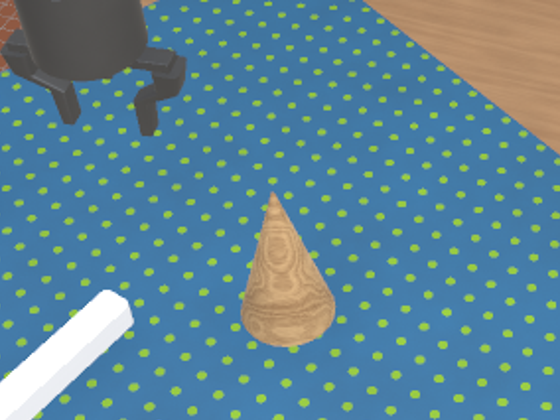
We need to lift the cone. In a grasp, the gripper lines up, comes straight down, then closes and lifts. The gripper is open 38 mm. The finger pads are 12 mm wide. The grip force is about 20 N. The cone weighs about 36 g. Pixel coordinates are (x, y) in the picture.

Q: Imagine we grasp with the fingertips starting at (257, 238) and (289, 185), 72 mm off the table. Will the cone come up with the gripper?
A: Yes
